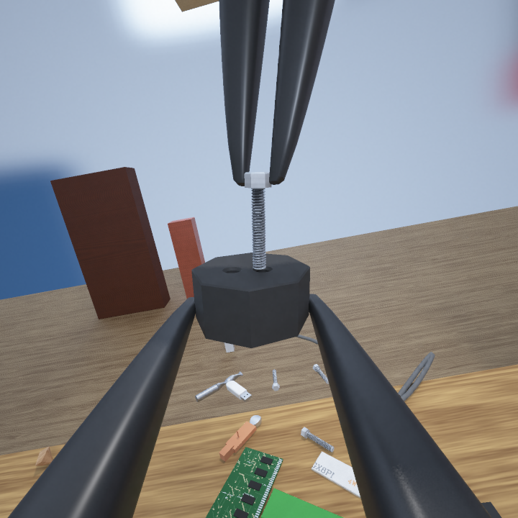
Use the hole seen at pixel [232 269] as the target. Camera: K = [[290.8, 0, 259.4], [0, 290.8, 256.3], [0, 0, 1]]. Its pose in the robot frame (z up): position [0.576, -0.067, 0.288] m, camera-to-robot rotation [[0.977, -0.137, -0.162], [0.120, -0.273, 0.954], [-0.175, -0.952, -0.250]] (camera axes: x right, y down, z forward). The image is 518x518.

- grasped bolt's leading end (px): [259, 267]
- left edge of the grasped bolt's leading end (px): [252, 267]
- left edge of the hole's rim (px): [225, 270]
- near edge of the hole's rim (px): [232, 272]
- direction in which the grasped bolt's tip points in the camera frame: [0.01, 0.96, 0.28]
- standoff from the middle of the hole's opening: 2.3 mm
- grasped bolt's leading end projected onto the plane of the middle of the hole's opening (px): [259, 272]
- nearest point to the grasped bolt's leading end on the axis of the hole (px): [231, 265]
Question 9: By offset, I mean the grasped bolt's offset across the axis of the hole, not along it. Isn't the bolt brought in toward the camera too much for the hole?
Yes
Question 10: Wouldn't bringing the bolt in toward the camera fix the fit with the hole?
No
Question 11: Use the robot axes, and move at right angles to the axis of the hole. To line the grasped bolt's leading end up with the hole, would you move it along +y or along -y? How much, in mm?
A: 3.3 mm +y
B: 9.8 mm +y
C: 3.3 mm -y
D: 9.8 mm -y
A
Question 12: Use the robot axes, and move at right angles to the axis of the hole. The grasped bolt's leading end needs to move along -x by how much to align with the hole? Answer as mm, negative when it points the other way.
12.7
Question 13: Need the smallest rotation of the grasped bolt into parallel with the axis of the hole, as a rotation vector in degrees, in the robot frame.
[0, -1, 0]
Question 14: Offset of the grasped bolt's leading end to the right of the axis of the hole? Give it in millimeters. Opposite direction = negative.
12.1
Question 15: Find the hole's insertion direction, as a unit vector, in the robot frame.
[-0.15, 0.00, -0.99]
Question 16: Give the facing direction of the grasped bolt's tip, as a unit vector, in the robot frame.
[-0.16, 0.01, -0.99]
